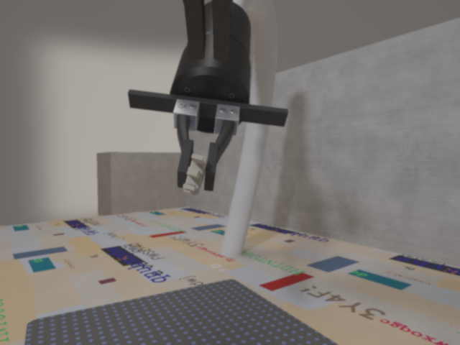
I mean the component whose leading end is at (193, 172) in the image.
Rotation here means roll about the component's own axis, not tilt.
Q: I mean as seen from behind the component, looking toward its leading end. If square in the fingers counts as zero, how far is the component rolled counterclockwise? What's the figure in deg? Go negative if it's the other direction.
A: 9
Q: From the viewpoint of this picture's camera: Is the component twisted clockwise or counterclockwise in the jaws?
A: Clockwise
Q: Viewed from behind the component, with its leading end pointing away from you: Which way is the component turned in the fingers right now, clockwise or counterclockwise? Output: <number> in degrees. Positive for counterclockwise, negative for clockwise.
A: 9
